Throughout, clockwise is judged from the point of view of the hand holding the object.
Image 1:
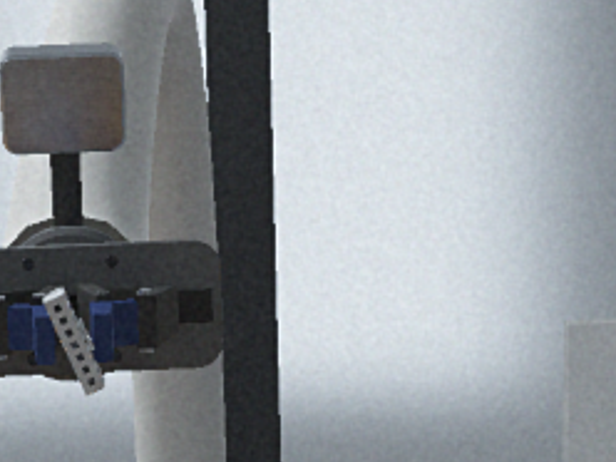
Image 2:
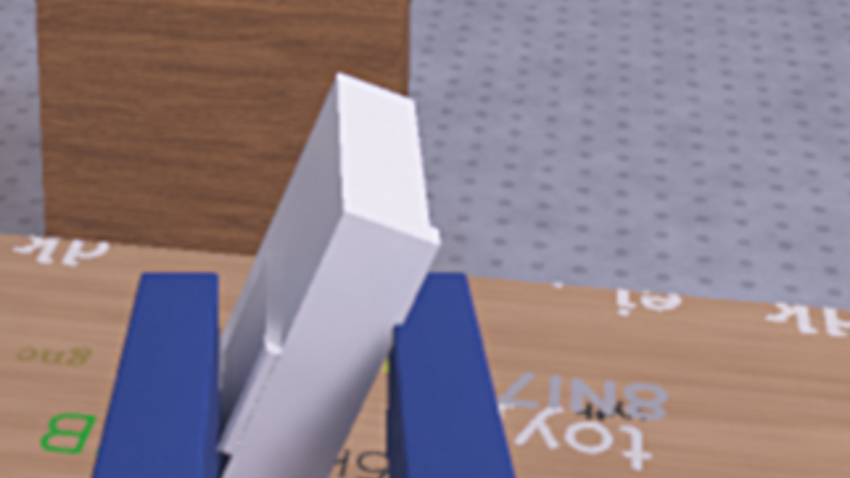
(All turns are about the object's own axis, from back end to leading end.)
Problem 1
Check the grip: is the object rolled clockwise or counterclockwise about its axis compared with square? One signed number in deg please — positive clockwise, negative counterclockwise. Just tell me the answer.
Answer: 22
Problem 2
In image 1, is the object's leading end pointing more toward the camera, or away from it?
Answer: toward
